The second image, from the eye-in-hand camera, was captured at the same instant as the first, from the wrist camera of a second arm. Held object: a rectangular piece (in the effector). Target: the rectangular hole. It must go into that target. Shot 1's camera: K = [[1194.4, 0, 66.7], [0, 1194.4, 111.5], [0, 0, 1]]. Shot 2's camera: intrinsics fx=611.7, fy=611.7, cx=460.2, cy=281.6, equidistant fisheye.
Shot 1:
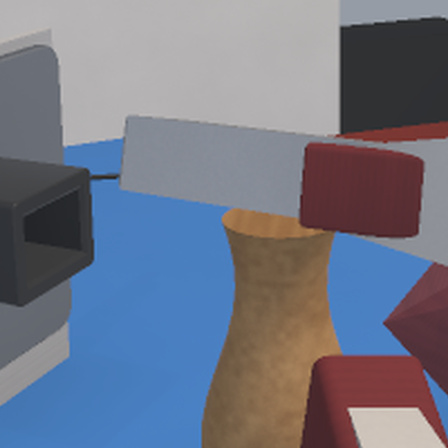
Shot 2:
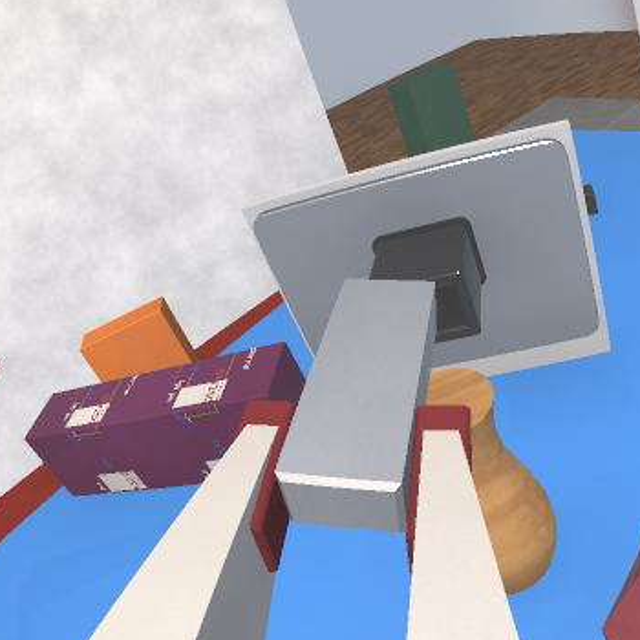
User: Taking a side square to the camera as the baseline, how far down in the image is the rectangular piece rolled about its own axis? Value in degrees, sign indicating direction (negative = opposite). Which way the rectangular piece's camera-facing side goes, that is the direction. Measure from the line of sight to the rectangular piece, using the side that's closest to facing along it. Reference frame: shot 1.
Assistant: +3

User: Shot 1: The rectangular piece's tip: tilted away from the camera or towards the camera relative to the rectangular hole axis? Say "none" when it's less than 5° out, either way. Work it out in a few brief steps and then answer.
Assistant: If it were straight, the rectangular piece would be seen about 62° from end-on
It's seen about 59° from end-on
Its tail end leans 62 - 59 = 3° towards the camera, so its tip points away from the camera
Final answer: none

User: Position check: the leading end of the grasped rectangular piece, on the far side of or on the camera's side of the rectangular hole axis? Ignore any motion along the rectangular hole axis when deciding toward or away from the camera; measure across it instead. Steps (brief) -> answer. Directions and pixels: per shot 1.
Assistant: Shot 1: tip at (147, 152), rectangular hole at (56, 235)
Shot 2: tip at (392, 302), rectangular hole at (423, 314)
Let g be the gap along the axis, d the offset away from shot 1's camera, and s the offset downward in shot 1
s ≈ -20.8 mm
In shot 1 it looks 16.3 mm out along the axis: 0.85 g + 0.53 d + 0.02 s = 16.3
In shot 2 it looks -8.4 mm across the axis (right is positive): 1.0 d + 0.04 s = -8.4
Solving: g = 24.4 mm, d = -7.6 mm
Final answer: camera's side

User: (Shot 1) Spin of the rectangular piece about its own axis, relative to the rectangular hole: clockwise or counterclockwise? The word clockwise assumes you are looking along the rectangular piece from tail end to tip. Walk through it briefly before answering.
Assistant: Across its tip, its midline runs from (144, 182) to (150, 122)
Matched to the rectangular hole, that would run from (148, 181) to (146, 123)
So it's rolled about 15° clockwise
Final answer: clockwise
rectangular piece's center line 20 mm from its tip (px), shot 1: (231, 164)
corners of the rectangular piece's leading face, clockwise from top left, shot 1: (125, 120), (174, 124), (168, 182), (118, 182)
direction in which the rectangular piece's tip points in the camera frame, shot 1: [-0.82, -0.10, 0.57]
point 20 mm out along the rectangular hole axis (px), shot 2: (418, 355)
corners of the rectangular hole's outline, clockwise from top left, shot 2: (380, 302), (452, 286), (465, 326), (396, 341)
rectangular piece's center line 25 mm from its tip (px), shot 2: (376, 365)
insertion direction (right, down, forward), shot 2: [0.02, -0.54, 0.84]
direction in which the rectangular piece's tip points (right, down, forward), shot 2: [0.06, -0.55, 0.83]
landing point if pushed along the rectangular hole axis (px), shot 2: (401, 255)
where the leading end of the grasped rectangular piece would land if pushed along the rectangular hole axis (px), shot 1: (51, 141)
